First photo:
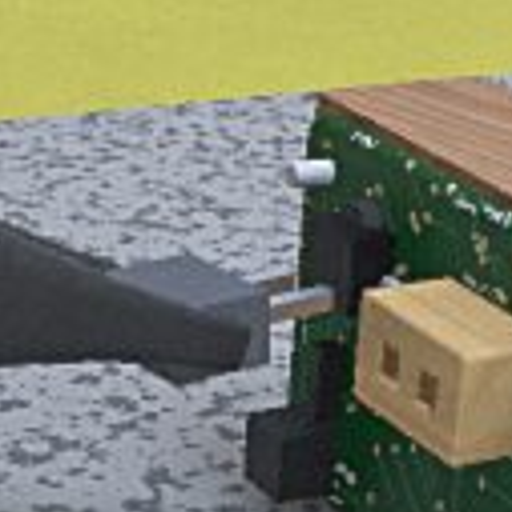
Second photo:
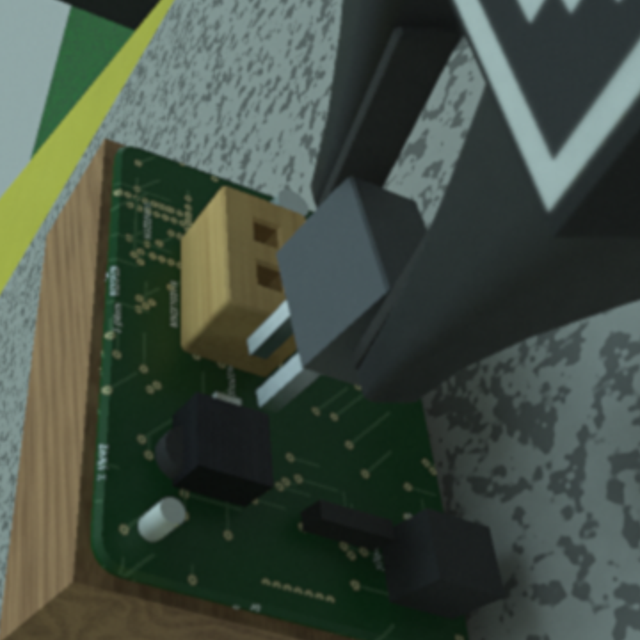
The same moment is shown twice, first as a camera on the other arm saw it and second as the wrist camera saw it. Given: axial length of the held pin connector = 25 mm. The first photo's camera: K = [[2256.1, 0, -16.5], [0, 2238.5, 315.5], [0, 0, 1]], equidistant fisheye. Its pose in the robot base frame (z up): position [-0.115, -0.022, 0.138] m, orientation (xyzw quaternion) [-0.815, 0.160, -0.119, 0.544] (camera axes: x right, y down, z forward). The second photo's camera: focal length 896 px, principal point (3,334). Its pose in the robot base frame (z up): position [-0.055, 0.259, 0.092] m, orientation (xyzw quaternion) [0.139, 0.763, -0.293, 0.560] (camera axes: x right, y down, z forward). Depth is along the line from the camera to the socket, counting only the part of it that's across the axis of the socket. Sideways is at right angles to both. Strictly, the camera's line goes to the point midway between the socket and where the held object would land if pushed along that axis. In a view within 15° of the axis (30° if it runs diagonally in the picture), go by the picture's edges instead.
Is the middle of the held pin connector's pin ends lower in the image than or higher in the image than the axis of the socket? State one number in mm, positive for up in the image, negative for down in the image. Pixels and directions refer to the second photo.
-10

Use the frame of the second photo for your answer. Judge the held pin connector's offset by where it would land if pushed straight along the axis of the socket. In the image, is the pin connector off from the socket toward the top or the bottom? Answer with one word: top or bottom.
bottom

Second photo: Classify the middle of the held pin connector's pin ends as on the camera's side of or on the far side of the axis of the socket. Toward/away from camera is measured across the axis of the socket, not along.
Camera's side

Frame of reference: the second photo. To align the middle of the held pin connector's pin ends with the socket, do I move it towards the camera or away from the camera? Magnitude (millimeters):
19 mm away

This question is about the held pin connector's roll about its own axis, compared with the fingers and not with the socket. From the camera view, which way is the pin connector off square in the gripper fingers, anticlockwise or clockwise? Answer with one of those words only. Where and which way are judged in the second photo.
clockwise

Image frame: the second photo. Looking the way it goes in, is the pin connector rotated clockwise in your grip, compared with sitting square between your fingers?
Yes

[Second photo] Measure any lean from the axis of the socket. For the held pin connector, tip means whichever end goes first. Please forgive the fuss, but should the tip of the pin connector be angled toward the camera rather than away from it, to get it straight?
No

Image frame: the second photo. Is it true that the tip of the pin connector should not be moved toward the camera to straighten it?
Yes
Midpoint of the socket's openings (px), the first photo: (406,377)
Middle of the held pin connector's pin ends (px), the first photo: (307,288)
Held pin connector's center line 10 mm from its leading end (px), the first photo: (238,304)
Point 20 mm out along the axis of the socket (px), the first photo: (254,403)
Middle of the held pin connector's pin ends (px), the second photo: (261,374)
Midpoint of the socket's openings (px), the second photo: (269,254)
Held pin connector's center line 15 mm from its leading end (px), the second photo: (342,299)
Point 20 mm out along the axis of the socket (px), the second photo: (363,152)
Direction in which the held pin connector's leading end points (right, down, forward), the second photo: [-0.38, 0.58, 0.71]
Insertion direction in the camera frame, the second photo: [-0.33, 0.54, 0.77]
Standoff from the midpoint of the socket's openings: 1 mm
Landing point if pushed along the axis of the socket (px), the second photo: (258,377)
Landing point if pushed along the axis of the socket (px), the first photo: (311,287)

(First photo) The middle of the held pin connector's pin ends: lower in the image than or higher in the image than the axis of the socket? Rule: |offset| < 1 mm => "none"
Higher
